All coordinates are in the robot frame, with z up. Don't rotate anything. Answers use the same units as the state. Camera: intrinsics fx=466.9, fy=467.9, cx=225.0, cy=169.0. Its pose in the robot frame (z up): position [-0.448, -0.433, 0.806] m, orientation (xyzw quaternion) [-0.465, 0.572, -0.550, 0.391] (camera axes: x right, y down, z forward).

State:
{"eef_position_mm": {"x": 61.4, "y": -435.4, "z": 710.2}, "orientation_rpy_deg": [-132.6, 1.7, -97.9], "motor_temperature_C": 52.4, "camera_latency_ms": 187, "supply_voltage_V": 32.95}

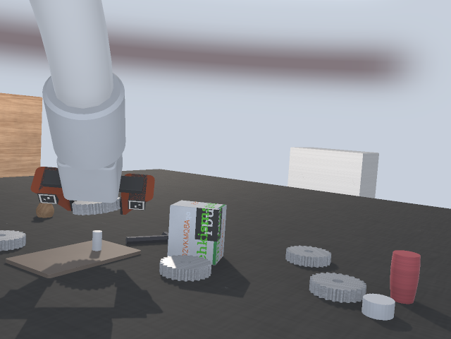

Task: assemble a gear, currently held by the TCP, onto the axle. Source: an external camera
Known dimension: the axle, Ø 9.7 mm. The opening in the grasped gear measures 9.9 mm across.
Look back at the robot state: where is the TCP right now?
{"x": 61.4, "y": -435.4, "z": 710.2}
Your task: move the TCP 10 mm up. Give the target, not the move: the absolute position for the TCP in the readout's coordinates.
{"x": 61.4, "y": -435.4, "z": 720.2}
